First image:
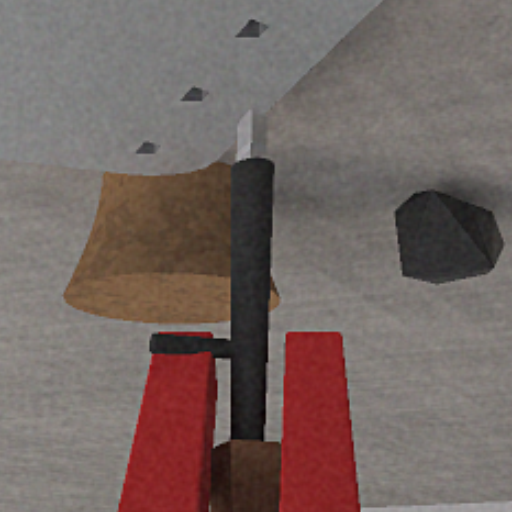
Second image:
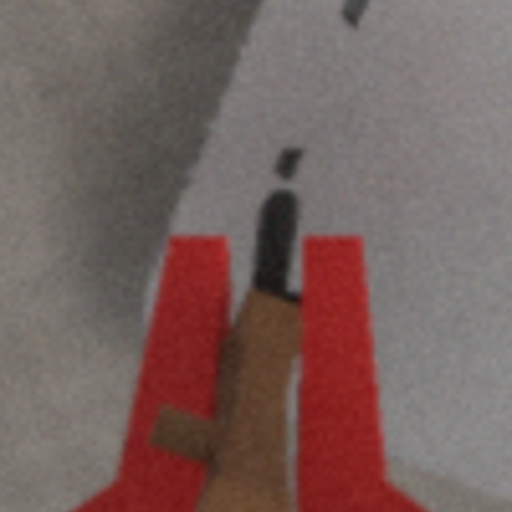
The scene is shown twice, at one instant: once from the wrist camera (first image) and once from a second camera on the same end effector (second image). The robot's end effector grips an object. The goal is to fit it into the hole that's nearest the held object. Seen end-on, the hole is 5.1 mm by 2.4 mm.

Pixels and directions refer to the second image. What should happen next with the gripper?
It's lined up and straight, so guide it straight in.
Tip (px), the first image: x=253, y=114
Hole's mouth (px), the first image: x=253, y=29
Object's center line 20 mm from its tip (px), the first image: x=249, y=307
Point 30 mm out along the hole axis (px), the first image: x=248, y=312
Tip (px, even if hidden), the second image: x=282, y=193
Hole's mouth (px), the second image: x=287, y=162
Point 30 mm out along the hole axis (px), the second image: x=272, y=274
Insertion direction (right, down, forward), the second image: [0.00, -0.22, 0.97]
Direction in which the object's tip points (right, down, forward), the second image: [0.00, -0.23, 0.97]
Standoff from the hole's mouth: 9 mm
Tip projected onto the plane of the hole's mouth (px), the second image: x=286, y=162
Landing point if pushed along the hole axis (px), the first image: x=255, y=30
